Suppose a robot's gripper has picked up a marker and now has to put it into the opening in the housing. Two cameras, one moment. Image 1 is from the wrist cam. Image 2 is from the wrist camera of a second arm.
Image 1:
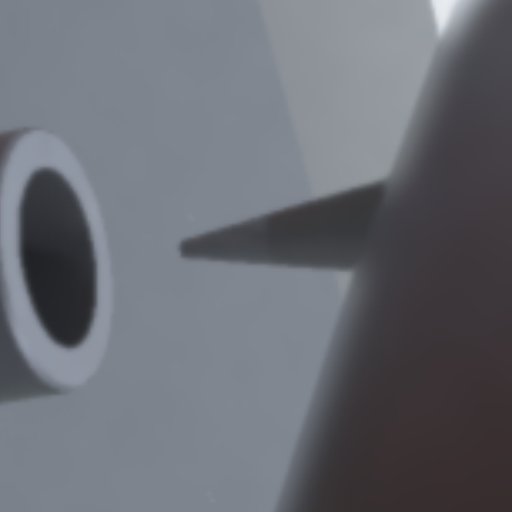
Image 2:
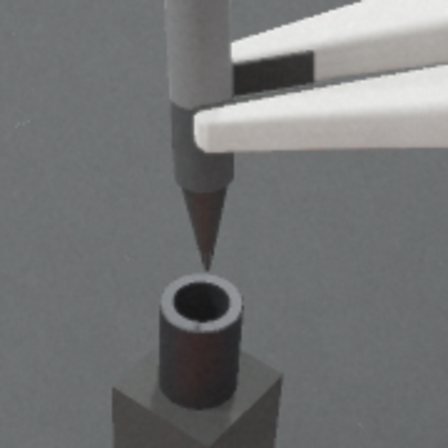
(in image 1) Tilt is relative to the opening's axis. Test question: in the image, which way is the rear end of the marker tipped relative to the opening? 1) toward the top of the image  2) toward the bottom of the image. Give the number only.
2
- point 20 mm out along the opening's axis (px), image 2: (204, 244)
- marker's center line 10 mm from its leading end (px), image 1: (304, 235)
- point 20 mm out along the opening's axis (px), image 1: (296, 216)
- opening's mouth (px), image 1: (59, 257)
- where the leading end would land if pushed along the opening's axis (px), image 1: (56, 271)
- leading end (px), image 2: (207, 269)
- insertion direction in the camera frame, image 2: [-0.01, 0.66, 0.75]

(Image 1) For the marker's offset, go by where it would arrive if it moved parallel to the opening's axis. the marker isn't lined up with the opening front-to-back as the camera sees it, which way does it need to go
back, away from the camera

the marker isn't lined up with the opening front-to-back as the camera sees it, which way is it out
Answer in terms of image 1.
forward, toward the camera
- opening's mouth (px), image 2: (201, 301)
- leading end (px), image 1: (182, 249)

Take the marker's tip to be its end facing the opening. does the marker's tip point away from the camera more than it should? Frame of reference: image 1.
no

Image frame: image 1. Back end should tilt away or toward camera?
toward
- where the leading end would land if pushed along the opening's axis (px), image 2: (205, 299)

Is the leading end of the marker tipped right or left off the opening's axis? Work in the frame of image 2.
right

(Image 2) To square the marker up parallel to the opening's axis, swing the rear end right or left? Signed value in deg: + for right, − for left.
3.7
